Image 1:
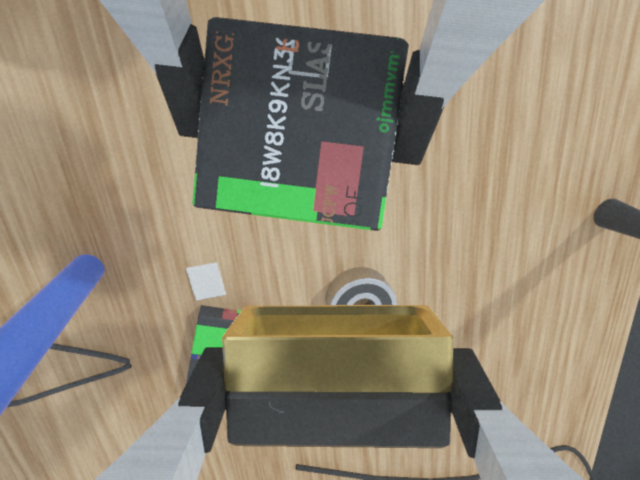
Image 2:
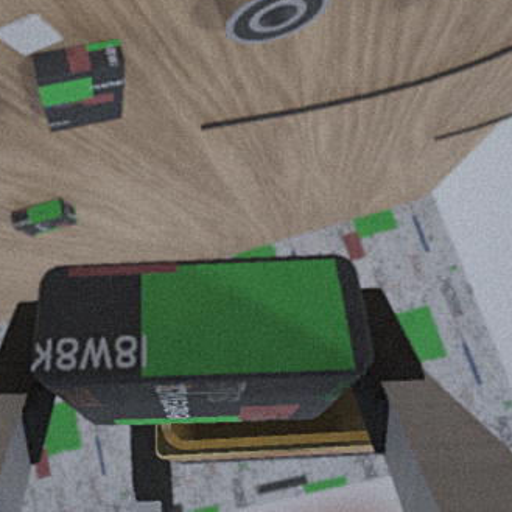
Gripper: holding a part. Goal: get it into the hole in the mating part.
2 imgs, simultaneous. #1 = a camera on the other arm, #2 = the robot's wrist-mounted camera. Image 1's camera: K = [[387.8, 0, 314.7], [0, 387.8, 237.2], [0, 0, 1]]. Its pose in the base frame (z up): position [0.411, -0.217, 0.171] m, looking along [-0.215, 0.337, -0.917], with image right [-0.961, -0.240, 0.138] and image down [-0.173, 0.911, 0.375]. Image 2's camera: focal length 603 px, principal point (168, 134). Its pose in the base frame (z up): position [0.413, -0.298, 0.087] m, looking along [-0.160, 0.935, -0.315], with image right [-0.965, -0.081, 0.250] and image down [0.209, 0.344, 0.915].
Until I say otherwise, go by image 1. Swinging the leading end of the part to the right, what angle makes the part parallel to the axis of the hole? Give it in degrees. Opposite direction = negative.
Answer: 8
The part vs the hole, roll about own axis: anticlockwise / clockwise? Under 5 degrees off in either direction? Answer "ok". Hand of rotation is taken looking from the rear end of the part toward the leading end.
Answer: ok
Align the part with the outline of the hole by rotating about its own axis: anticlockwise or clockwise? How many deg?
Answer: 0 degrees
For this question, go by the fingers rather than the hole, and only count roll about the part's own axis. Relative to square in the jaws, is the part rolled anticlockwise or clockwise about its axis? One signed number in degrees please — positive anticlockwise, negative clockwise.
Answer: 0
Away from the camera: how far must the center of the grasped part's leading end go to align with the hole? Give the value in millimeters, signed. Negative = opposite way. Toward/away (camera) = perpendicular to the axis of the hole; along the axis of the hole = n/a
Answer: -0.2
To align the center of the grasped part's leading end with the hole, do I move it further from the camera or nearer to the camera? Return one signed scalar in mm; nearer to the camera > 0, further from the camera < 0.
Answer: 0.2
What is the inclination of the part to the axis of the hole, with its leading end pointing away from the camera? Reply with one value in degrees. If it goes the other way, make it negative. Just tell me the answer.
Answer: 0
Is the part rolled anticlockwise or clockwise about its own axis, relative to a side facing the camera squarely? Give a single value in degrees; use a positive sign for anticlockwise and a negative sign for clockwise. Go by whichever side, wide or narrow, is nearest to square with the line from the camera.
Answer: -6
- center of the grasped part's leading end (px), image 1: (288, 217)
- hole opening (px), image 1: (335, 319)
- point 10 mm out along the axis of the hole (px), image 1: (335, 274)
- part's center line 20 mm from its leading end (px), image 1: (300, 120)
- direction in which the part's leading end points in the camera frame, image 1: [-0.12, 0.98, 0.13]
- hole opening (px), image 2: (268, 391)
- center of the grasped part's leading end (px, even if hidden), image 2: (201, 376)
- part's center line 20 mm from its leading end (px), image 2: (200, 347)
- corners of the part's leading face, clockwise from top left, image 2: (91, 340), (309, 332), (321, 415), (88, 422)
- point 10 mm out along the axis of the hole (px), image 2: (265, 383)
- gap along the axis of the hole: 22.5 mm
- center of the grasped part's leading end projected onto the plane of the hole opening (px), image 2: (219, 396)
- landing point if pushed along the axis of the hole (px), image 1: (291, 319)
